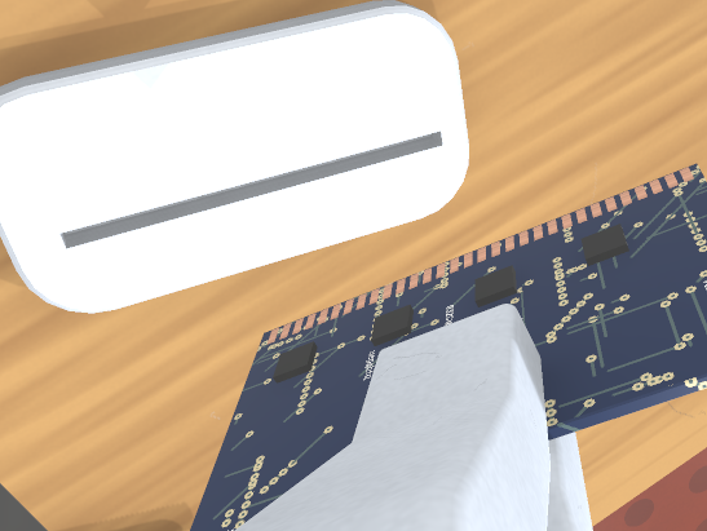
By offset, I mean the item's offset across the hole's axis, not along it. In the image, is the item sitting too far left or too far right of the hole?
Right
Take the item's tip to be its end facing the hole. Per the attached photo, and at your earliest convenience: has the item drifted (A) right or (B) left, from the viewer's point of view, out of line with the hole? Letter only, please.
A
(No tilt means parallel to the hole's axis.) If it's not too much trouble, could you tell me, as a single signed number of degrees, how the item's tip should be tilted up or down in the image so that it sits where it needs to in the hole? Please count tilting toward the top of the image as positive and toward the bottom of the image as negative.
-3°
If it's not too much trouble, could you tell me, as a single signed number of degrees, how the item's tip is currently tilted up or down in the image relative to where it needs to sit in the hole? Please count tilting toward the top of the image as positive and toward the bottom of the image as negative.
+3°
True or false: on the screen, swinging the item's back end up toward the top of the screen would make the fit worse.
False
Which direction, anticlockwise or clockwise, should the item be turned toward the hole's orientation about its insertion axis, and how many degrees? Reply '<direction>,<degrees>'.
clockwise,17
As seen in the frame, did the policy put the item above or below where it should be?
Above
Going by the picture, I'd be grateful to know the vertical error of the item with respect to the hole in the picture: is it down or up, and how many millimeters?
Up, 1.9 mm
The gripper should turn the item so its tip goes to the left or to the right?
So the tip goes to the left.
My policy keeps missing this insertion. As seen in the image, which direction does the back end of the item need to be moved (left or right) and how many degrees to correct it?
Right, 24 degrees
